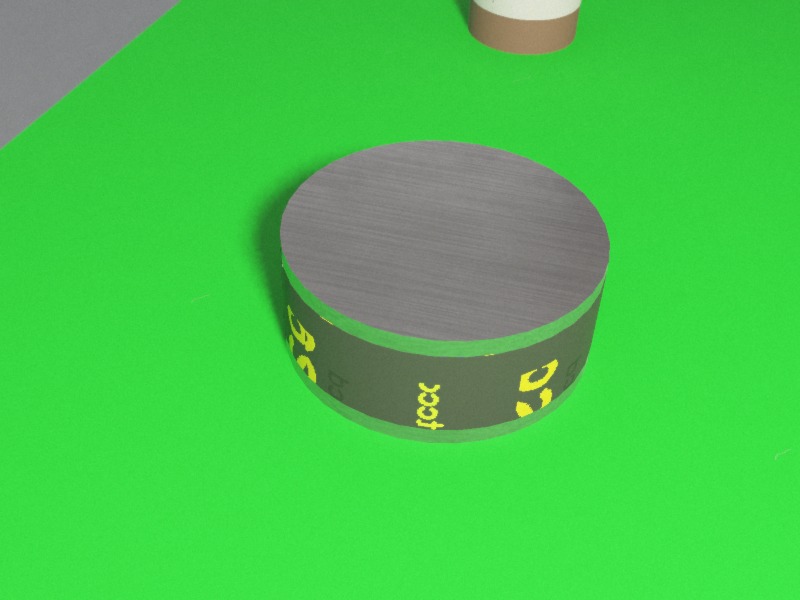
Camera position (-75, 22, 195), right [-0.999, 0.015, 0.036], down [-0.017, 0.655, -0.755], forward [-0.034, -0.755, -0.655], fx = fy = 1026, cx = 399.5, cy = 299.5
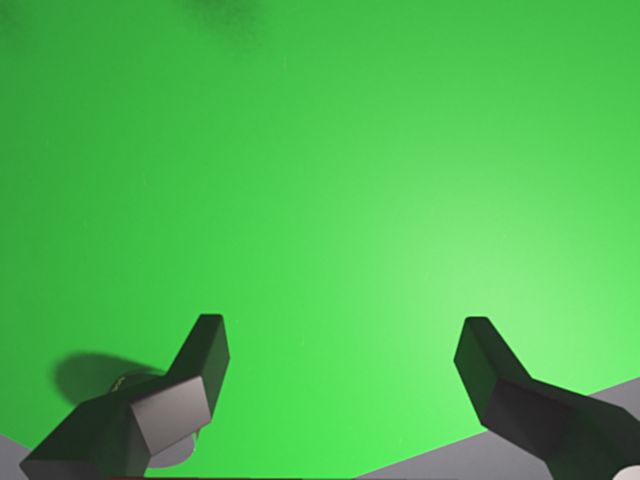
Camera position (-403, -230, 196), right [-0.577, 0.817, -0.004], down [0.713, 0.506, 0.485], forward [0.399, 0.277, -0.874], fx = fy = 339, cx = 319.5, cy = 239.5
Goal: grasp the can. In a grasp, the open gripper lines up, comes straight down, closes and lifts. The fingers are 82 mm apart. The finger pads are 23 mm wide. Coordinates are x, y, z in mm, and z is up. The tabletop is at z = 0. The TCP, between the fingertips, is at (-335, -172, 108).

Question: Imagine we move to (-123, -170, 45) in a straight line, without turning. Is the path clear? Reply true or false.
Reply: true
